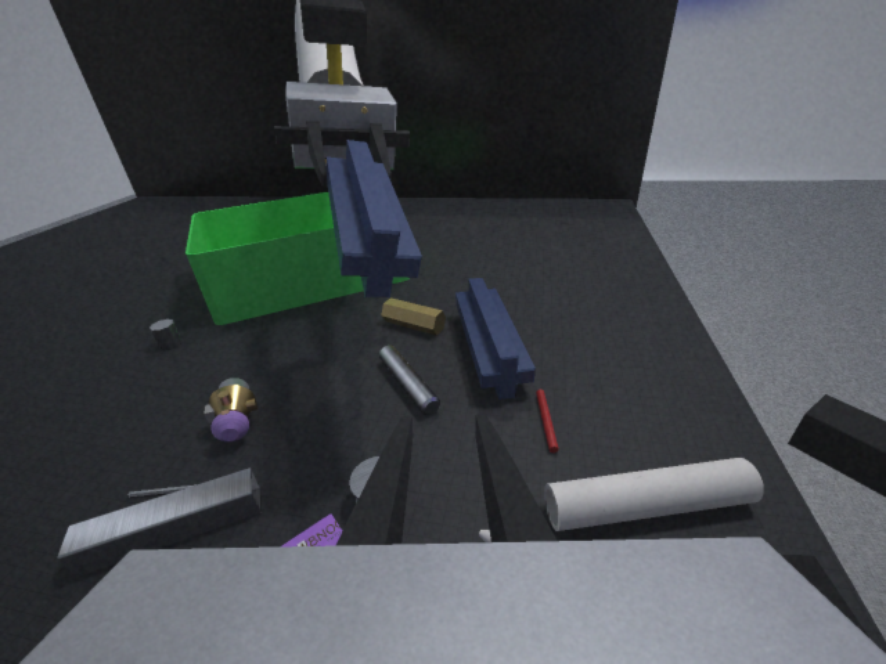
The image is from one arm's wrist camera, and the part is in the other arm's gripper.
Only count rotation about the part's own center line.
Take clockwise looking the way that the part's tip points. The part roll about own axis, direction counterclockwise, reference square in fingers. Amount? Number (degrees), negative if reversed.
6
